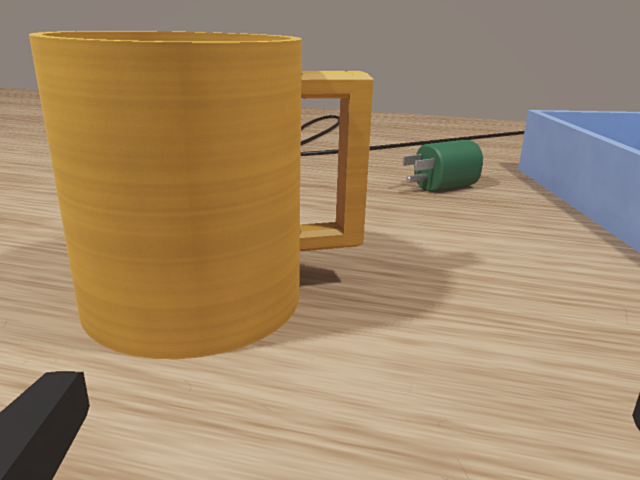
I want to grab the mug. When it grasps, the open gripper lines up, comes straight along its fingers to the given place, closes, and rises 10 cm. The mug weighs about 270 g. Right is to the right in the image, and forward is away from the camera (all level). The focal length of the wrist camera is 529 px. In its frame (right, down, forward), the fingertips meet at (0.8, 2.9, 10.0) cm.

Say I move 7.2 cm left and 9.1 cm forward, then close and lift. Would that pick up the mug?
No.
